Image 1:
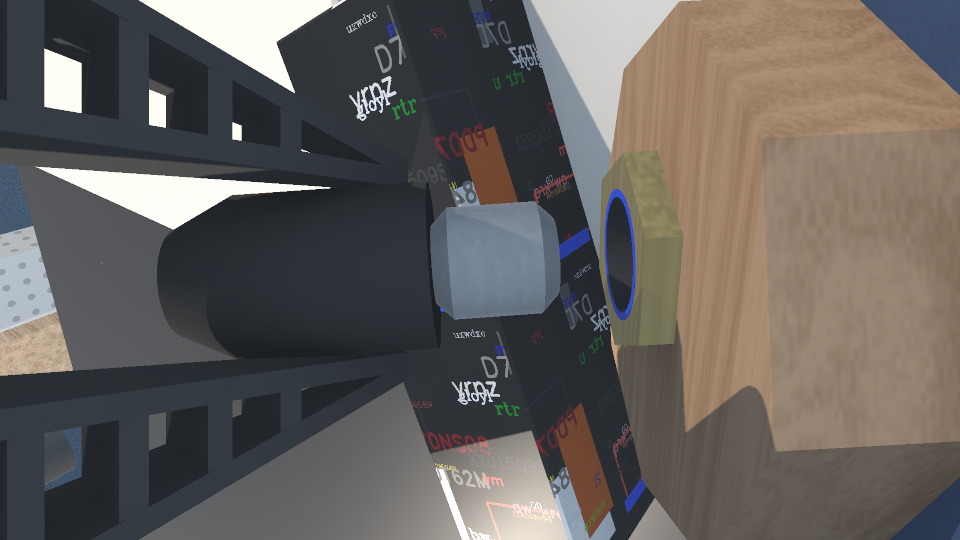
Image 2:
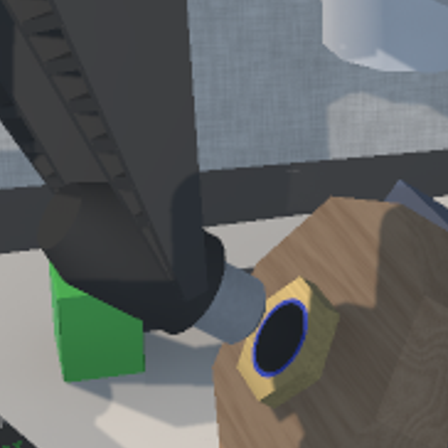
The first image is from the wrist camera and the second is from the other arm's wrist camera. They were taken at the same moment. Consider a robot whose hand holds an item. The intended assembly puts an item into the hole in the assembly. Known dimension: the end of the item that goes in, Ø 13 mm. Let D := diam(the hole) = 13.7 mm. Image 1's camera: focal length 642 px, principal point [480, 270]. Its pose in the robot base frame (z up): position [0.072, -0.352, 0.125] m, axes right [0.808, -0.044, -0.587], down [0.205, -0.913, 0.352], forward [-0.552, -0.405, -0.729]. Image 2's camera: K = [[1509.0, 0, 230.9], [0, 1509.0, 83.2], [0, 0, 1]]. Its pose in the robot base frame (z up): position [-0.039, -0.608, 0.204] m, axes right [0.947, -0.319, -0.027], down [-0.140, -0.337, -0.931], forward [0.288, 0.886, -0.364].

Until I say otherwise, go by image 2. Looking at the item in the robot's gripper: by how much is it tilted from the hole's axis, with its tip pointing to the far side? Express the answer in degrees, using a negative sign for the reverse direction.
1.0
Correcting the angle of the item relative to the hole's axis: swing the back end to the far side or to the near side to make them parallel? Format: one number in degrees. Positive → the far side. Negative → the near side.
1.0
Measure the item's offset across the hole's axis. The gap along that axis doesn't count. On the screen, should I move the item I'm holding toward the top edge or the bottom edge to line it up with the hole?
bottom
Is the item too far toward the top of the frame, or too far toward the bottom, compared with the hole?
Too far toward the top
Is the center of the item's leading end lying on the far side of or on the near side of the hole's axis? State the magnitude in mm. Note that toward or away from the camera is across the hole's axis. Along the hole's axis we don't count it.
0.4 mm to the far side
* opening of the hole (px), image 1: [618, 254]
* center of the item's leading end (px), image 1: [554, 256]
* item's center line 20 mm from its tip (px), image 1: [382, 268]
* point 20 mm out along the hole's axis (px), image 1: [449, 263]
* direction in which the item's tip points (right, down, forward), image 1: [1.00, -0.07, 0.01]
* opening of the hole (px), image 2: [279, 337]
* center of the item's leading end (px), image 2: [249, 314]
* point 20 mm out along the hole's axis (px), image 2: [195, 294]
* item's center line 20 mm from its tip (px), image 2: [164, 270]
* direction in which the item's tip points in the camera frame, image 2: [0.75, 0.46, 0.47]
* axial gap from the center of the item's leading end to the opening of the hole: 7.7 mm
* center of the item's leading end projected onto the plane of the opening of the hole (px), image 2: [281, 331]
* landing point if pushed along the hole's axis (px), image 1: [620, 252]
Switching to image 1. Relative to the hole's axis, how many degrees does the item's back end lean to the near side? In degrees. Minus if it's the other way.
0.1
